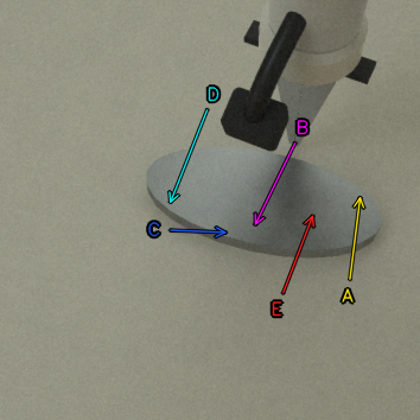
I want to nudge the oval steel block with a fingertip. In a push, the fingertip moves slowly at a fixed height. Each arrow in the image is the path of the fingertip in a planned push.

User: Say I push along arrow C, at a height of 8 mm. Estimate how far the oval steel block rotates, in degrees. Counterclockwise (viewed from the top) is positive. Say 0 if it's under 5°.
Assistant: 0
